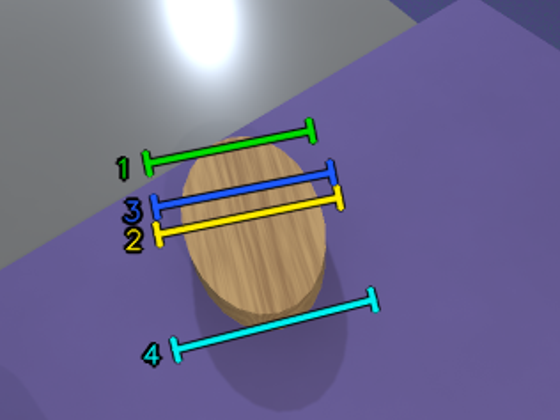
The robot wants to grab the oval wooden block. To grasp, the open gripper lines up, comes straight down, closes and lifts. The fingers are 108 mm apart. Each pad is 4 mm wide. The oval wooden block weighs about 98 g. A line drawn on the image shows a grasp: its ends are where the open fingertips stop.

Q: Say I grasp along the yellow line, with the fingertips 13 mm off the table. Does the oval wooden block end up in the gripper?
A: Yes
